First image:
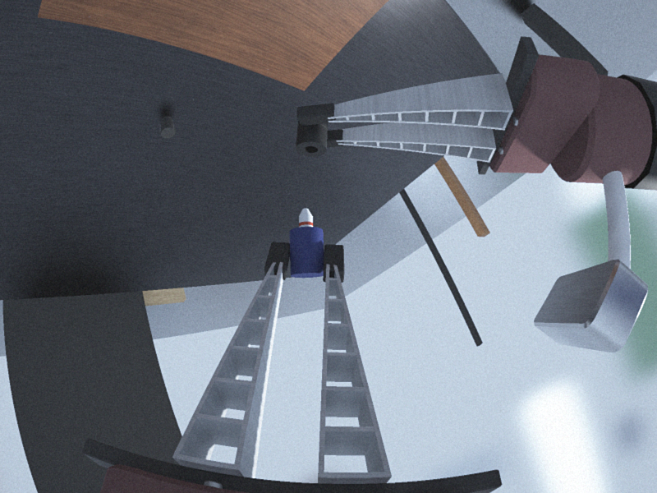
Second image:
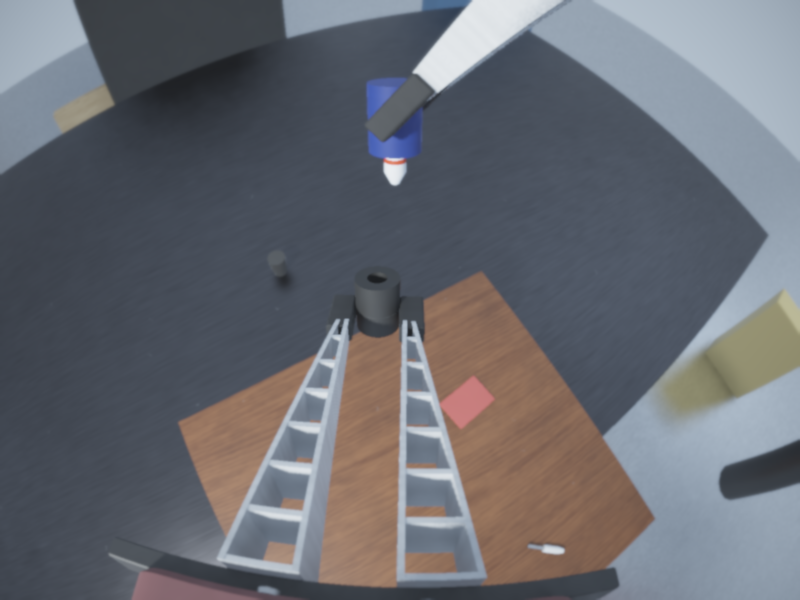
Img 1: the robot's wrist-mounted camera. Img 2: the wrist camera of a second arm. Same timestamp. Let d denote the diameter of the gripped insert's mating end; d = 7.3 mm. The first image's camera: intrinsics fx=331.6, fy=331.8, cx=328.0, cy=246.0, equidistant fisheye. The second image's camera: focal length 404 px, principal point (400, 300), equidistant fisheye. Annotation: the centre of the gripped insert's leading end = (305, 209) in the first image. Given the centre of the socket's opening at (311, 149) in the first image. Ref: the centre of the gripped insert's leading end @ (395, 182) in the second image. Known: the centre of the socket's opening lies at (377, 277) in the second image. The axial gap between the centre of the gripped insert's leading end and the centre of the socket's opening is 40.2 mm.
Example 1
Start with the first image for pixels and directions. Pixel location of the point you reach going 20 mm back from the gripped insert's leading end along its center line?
(306, 245)

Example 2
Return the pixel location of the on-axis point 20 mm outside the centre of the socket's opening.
(309, 179)

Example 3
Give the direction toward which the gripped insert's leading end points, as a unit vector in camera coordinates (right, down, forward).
[-0.05, -0.97, 0.22]

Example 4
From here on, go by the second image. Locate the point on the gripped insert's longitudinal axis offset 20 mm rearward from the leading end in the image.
(395, 128)

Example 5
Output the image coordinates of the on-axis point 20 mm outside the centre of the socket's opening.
(376, 232)

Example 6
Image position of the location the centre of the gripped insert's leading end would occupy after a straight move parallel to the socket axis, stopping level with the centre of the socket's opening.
(394, 279)

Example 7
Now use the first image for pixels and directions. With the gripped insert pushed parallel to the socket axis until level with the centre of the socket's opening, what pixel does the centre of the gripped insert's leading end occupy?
(309, 143)

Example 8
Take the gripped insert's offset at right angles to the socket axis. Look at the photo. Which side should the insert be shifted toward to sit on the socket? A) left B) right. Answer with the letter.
B

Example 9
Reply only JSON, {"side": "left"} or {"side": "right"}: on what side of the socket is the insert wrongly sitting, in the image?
{"side": "left"}

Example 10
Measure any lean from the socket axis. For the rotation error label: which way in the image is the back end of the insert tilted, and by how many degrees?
Right, 5°

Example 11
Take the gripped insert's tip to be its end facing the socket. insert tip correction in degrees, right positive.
5

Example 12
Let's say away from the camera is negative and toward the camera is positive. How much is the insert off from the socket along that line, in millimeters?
+6.8 mm

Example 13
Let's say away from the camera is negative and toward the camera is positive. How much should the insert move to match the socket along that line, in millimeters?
-6.8 mm
